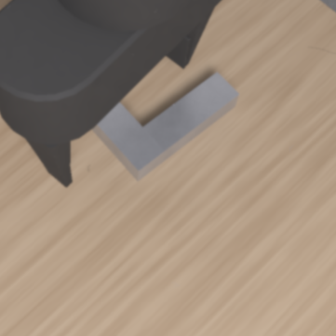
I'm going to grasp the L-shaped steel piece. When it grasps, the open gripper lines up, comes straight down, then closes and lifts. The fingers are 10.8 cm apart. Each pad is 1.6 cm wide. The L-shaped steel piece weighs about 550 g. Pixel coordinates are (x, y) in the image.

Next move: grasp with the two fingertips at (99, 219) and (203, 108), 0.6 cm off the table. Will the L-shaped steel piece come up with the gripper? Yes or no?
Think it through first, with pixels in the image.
Way in: a finger hits the L-shaped steel piece at (199, 92).
Answer: No
